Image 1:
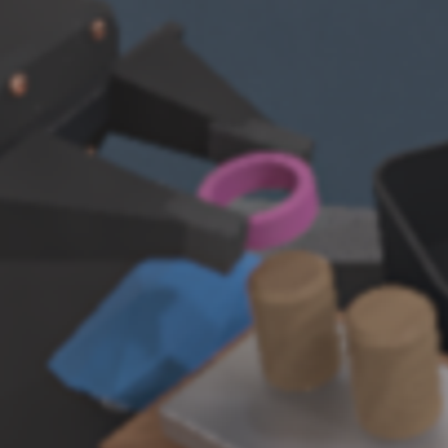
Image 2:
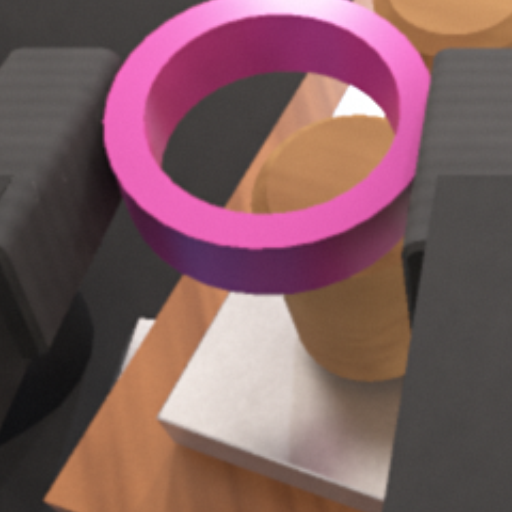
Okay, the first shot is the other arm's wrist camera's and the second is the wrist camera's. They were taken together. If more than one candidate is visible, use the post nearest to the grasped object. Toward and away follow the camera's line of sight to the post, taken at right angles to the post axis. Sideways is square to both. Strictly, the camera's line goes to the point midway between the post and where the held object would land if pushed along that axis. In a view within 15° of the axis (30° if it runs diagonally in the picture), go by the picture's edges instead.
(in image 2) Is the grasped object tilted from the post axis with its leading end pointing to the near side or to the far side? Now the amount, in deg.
Far side, 2.1°

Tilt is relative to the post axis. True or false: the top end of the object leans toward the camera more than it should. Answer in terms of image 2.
True

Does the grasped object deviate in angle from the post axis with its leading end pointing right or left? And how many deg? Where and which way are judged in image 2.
Left, 5.5°

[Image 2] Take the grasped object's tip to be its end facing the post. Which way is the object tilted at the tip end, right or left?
Left

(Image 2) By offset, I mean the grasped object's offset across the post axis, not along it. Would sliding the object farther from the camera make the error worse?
No
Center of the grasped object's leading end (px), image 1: (261, 214)
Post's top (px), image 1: (287, 270)
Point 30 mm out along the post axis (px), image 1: (269, 166)
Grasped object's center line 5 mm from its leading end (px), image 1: (258, 198)
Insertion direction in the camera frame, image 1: [0.10, 0.91, 0.41]
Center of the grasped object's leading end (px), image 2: (282, 161)
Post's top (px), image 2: (348, 181)
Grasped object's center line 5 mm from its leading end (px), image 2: (278, 130)
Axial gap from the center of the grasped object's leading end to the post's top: 13.3 mm
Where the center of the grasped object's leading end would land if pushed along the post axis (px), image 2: (305, 233)
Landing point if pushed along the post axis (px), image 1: (269, 258)

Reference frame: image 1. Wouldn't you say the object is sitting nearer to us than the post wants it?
No

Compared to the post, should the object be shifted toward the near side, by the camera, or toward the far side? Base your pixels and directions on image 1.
Toward the near side, 6.4 mm.
